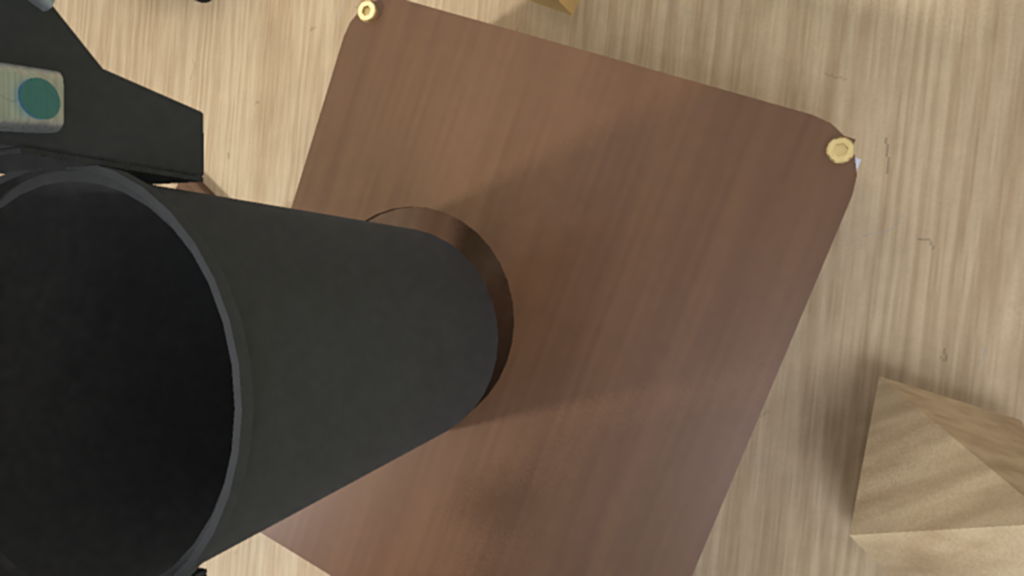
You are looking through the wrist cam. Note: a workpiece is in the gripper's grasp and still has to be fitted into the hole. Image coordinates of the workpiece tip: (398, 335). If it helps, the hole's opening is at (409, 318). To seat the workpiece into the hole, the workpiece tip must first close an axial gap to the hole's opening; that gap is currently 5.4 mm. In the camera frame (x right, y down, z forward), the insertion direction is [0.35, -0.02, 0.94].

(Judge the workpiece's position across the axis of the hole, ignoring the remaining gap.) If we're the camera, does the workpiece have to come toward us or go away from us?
toward us
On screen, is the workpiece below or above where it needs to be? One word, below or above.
below
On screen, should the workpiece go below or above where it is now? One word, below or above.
above
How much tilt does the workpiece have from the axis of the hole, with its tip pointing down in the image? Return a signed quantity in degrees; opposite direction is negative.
0
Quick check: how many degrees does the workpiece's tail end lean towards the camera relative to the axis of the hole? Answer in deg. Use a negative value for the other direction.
0
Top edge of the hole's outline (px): (394, 208)
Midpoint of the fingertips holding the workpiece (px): (156, 373)
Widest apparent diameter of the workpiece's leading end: 213 px
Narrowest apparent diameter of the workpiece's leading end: 187 px
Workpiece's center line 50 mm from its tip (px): (263, 357)
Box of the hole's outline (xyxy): [316, 206, 513, 428]
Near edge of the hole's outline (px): (512, 302)
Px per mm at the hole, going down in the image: 3.9
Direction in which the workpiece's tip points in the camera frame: [0.35, -0.02, 0.94]
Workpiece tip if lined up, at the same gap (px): (399, 319)
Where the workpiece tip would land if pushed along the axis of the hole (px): (408, 333)
